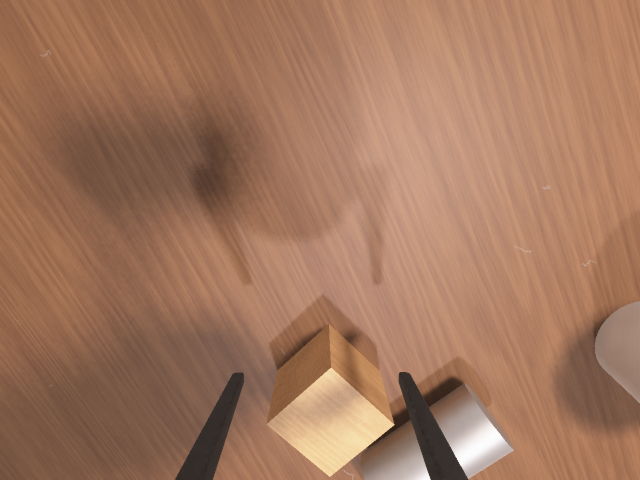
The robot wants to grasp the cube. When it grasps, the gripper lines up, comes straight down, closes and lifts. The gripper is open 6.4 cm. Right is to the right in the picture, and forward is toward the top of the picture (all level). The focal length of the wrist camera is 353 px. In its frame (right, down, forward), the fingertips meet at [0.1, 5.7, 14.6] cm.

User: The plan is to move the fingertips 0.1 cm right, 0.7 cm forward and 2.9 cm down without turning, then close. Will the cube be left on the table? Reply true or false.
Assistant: true
